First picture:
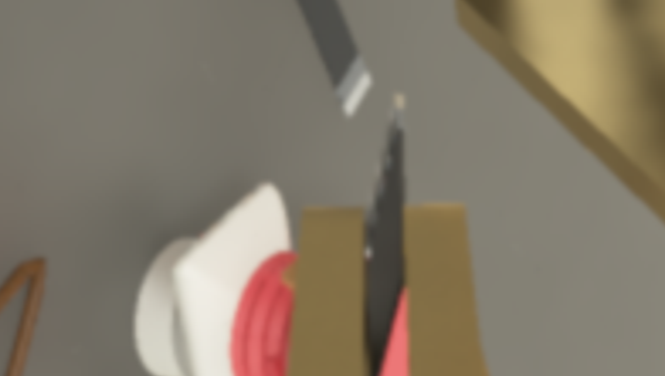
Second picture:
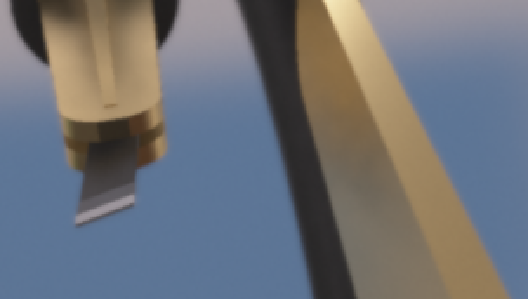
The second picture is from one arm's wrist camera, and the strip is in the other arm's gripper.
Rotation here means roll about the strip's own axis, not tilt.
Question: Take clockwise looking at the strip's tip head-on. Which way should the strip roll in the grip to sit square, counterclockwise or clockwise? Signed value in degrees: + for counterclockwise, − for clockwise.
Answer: -14
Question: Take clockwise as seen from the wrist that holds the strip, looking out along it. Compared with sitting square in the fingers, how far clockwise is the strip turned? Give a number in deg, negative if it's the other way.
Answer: 14
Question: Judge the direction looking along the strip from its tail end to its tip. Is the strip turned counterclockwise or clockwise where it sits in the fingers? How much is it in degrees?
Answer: clockwise, 14°
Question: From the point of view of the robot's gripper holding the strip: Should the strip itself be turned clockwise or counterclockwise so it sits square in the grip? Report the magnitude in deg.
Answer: counterclockwise, 14°
